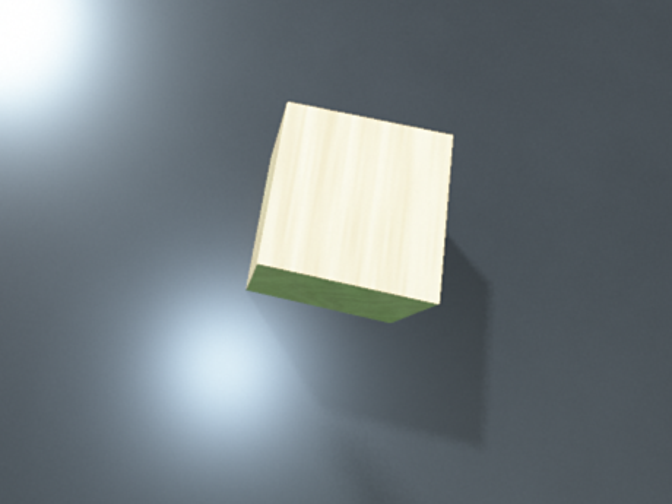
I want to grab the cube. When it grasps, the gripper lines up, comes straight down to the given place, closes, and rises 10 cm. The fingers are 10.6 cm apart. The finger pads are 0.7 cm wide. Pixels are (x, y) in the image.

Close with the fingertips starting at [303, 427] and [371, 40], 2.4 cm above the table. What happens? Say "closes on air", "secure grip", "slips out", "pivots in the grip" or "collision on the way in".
secure grip
